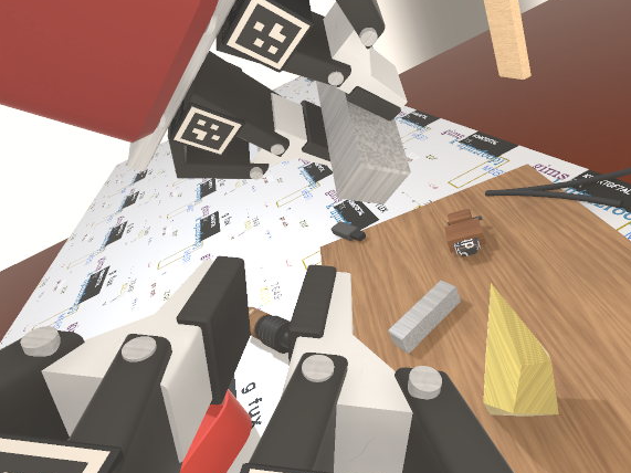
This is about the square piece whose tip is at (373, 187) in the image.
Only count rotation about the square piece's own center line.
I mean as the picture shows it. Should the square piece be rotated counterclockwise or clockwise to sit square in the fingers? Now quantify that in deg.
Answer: Clockwise, 13°
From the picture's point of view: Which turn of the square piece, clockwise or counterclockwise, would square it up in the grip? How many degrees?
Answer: Clockwise, 13°
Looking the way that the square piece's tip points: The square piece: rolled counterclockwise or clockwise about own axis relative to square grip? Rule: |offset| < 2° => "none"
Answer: Clockwise
